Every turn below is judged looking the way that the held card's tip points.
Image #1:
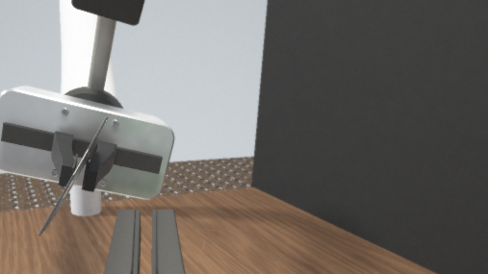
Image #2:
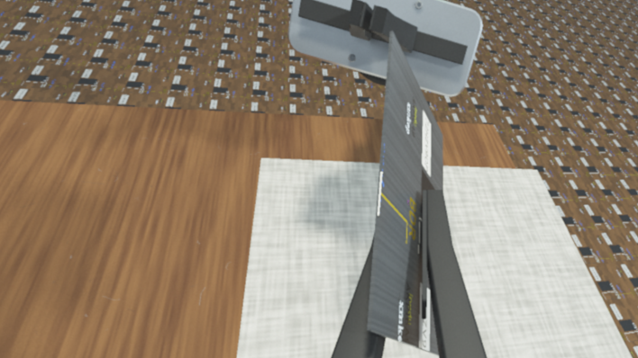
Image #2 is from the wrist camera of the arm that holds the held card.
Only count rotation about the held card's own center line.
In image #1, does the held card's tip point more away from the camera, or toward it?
toward
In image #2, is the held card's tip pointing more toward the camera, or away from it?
away
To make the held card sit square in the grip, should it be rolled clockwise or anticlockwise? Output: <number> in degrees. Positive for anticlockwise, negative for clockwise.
-18.7
